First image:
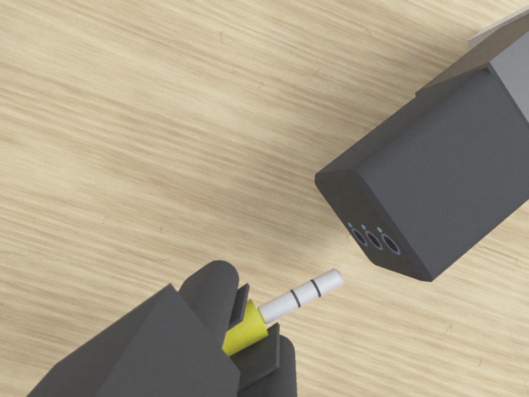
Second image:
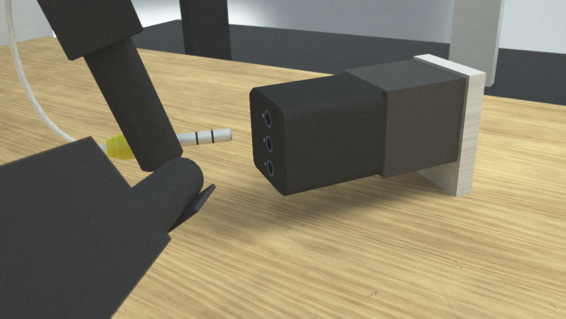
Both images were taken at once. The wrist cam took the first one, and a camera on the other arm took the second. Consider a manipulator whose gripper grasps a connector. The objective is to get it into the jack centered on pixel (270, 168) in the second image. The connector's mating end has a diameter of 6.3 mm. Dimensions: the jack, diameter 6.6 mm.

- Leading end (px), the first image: [340, 275]
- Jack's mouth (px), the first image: [359, 237]
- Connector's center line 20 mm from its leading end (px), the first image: [286, 302]
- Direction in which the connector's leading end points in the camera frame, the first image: [0.89, -0.42, 0.16]
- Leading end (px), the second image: [231, 134]
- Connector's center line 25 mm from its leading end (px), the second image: [180, 140]
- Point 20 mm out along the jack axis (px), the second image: [233, 176]
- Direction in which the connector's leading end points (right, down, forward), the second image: [0.98, -0.12, 0.15]
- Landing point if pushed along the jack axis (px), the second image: [267, 127]
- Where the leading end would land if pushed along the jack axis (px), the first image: [382, 240]

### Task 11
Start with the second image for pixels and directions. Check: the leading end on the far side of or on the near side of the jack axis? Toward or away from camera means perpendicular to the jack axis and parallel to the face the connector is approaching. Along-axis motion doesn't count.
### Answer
Near side

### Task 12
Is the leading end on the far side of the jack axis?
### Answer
No

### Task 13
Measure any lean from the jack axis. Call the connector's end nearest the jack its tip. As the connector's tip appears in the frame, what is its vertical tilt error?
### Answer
Tip tilted down

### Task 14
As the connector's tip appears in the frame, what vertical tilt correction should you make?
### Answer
Tip tilted up

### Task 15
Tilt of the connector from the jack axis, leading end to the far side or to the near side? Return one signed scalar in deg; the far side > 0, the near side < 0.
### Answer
-11.3

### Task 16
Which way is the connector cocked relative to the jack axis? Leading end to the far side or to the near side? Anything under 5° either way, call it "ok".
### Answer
Near side

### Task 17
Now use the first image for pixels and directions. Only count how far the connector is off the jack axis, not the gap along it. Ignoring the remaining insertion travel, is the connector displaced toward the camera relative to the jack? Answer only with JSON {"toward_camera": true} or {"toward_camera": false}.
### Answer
{"toward_camera": true}

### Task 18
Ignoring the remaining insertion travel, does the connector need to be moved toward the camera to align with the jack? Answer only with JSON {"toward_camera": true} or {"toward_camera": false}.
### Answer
{"toward_camera": false}
